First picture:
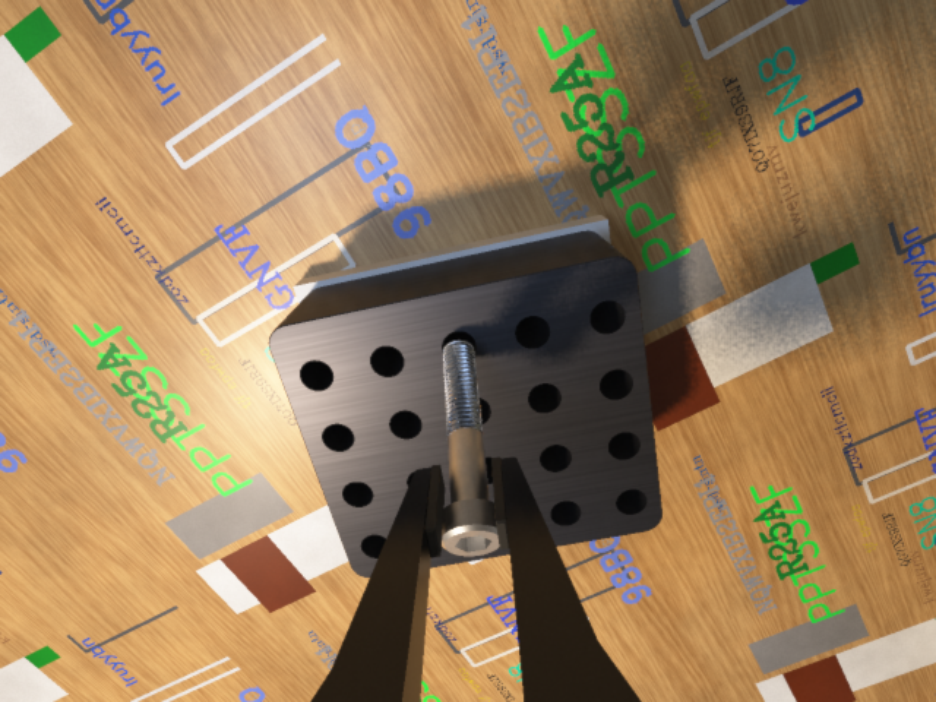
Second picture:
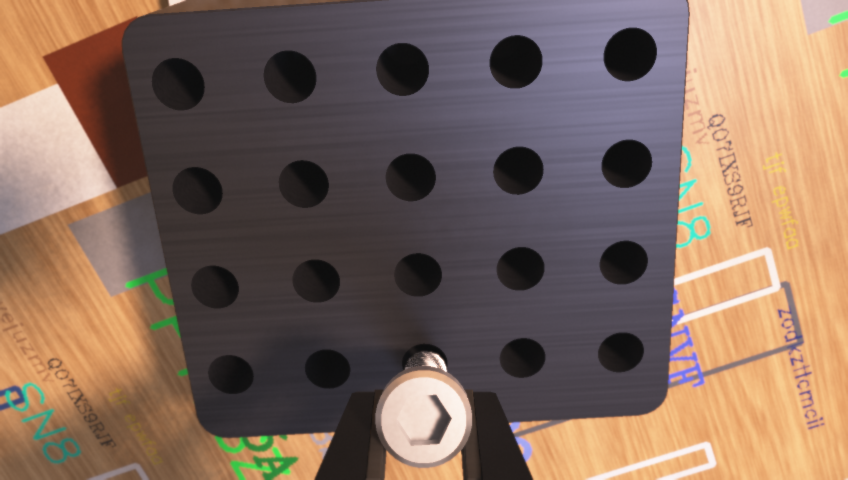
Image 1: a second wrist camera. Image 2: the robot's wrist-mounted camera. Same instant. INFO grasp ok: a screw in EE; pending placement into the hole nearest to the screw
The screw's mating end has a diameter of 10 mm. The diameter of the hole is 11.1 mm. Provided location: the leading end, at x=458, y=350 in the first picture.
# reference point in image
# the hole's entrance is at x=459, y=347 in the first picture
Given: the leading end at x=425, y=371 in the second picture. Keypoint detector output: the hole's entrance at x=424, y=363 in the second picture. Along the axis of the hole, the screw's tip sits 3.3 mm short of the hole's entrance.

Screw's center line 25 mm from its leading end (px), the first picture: x=463, y=414
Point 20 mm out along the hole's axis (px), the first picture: x=458, y=373
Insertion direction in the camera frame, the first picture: [0.00, -0.37, 0.93]
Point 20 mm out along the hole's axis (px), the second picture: x=424, y=411
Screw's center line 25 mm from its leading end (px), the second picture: x=424, y=386
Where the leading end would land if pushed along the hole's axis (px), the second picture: x=425, y=364
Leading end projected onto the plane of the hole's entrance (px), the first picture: x=458, y=346

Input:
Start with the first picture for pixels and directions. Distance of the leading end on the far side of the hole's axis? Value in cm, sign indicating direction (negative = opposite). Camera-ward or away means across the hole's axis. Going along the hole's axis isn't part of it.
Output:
-0.02

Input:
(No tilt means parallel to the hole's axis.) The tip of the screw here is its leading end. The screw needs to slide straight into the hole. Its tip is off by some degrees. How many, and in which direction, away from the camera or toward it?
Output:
24 degrees, toward the camera.

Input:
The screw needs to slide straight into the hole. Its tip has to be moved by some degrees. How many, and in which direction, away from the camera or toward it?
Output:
24 degrees, away from the camera.
